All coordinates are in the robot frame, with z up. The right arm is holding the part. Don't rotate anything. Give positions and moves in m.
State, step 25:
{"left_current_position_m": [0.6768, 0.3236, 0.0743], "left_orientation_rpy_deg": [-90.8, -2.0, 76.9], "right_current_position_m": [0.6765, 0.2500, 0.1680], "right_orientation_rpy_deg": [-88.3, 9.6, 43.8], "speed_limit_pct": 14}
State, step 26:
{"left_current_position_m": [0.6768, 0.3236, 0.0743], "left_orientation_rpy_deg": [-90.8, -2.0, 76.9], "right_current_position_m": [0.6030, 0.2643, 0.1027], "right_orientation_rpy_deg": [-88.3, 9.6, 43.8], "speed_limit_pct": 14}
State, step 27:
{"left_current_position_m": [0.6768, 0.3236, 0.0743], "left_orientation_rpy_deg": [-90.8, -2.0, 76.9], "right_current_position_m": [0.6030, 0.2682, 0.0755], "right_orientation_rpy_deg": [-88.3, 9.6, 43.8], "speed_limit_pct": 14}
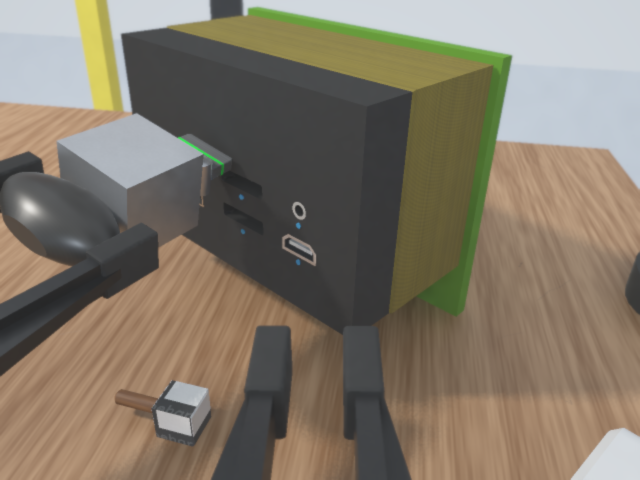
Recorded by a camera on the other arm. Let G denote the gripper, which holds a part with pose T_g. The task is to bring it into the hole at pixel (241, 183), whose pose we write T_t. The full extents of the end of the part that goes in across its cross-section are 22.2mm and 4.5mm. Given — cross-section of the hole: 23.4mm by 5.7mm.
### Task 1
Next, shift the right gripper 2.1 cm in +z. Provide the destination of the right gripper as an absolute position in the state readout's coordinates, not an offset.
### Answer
[0.6030, 0.2682, 0.0965]
